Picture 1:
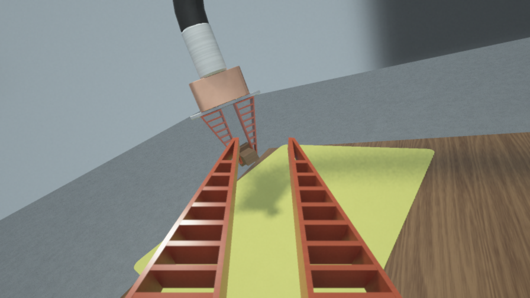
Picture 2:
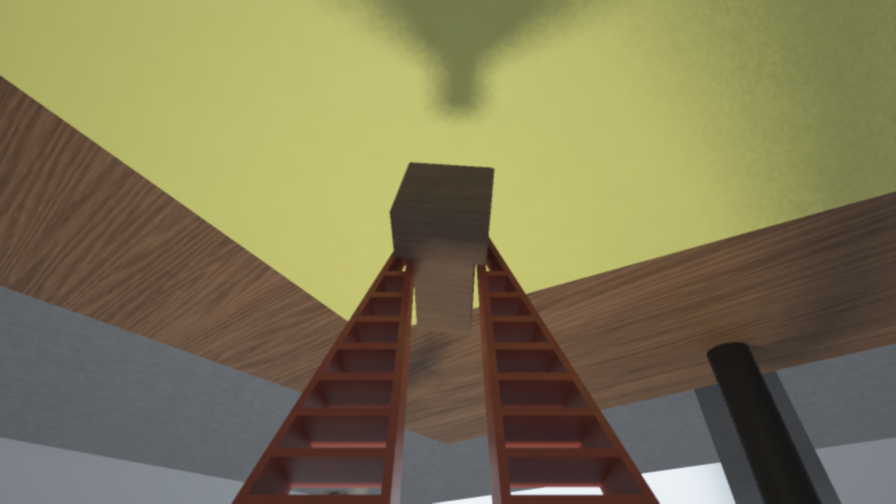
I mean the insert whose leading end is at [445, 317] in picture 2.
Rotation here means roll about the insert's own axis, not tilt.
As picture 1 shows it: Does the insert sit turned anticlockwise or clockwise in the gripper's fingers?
anticlockwise
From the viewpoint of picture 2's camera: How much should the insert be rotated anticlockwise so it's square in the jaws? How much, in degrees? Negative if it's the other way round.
8
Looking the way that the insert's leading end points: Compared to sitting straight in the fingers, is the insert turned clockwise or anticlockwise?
clockwise
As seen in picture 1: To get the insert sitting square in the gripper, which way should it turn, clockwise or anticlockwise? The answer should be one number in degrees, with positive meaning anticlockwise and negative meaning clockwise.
-8
